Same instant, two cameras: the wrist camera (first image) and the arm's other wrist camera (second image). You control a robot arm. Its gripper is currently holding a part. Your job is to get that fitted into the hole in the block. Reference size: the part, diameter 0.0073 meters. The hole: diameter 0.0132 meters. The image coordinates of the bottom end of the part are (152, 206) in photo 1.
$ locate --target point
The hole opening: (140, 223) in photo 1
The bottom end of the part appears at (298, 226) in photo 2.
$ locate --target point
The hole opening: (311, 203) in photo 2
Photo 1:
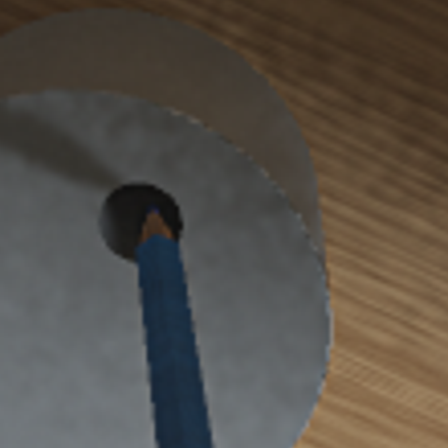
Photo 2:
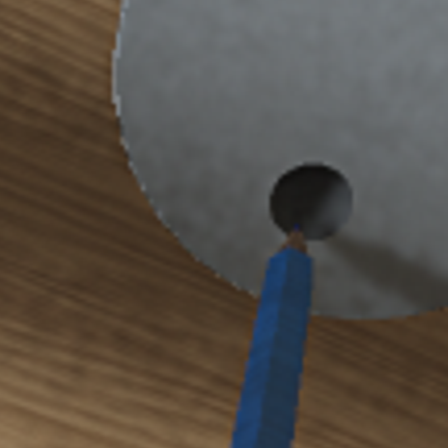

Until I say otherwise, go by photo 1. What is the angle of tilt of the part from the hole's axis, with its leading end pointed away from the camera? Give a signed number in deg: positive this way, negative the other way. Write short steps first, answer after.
Leading end at (152, 206)
50 mm back along its center line: (174, 373)
If it were straight, that would be at (123, 353)
The difference has a component of 10.5 px away from the camera
At about 7.3 px/mm, that's 10.5 / 7.3 = 1.4 mm
Its rear end leans asin(1.4 / 50) = 2° that way, so its leading end points toward the camera
So: -2
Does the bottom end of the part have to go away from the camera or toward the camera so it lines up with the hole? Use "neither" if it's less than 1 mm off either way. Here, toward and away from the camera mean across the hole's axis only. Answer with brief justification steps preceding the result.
Photo 1: leading end at (152, 206), hole at (140, 223)
Photo 2: leading end at (298, 226), hole at (311, 203)
Let g be the gap along the axis, d the offset away from photo 1's camera, and s the offset to the right in photo 1
s ≈ 1.2 mm
In photo 1 it looks -2.9 mm out along the axis: 0.37 g + 0.93 d - 0.01 s = -2.9
In photo 2 it looks 3.2 mm out along the axis: 0.41 g - 0.83 d - 0.39 s = 3.2
Solving: g = 1.5 mm, d = -3.7 mm
So: away
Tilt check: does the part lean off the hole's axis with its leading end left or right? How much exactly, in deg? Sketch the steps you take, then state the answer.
Leading end at (152, 206)
50 mm back along its center line: (174, 373)
If it were straight, that would be at (123, 353)
The difference has a component of 55.0 px right
At about 8.16 px/mm, that's 55.0 / 8.16 = 6.7 mm
Its rear end leans asin(6.7 / 50) = 8° that way, so its leading end points left
So: left, 8 degrees
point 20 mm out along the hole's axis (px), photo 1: (129, 275)
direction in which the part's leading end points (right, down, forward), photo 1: [-0.11, -0.56, 0.82]
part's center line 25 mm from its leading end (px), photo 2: (287, 290)
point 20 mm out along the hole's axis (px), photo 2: (321, 259)
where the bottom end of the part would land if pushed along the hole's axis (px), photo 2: (297, 222)
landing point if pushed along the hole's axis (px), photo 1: (152, 203)
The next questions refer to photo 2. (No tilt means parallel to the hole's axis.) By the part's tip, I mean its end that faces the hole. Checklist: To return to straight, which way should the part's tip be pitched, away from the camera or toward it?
The tip should be pitched 5° toward the camera.
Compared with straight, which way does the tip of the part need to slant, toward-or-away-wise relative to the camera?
Toward the camera
